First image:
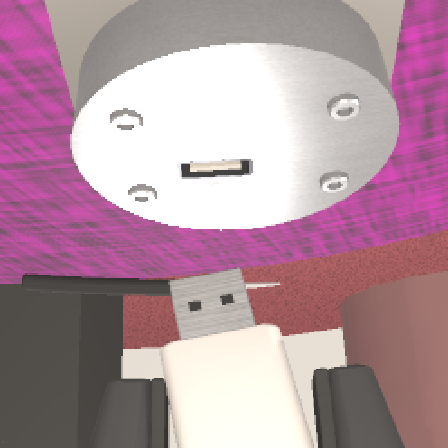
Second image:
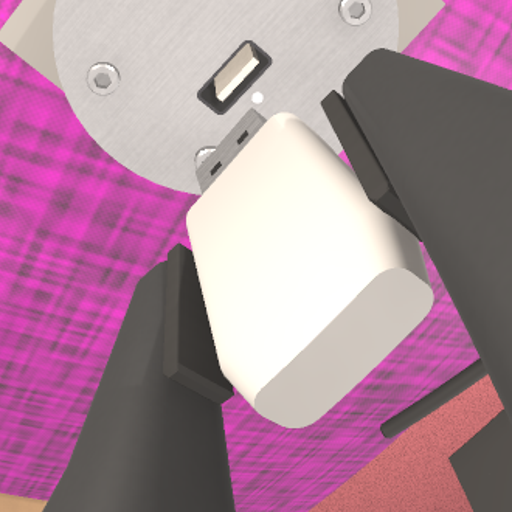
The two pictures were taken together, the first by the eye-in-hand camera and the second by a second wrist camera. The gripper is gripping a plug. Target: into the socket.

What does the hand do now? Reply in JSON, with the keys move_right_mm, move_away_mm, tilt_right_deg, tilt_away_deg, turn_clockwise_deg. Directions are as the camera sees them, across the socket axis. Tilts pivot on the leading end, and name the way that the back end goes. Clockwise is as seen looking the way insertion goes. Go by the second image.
{"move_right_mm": 1.9, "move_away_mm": -1.5, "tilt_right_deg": -7, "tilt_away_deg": 6, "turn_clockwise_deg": 0}
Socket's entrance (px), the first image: (215, 169)
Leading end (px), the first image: (205, 279)
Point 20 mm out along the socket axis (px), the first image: (219, 261)
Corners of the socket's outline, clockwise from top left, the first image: (180, 163), (249, 159), (249, 174), (182, 178)
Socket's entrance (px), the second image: (234, 78)
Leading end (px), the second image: (234, 149)
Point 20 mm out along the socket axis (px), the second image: (244, 126)
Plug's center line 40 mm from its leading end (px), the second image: (320, 309)
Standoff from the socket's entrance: 23.3 mm
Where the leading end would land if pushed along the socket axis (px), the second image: (224, 88)
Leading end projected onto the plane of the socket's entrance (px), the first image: (202, 169)
